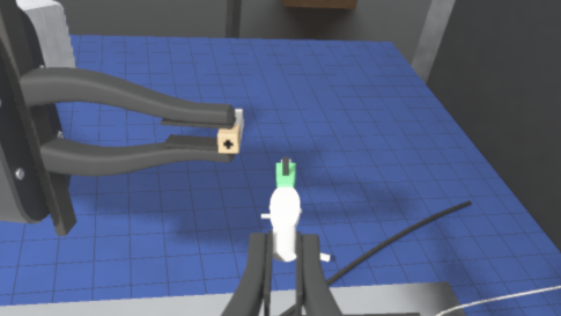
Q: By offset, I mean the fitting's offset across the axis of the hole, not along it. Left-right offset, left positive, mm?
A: -25.8 mm
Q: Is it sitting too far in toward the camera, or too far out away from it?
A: Too far out away from it
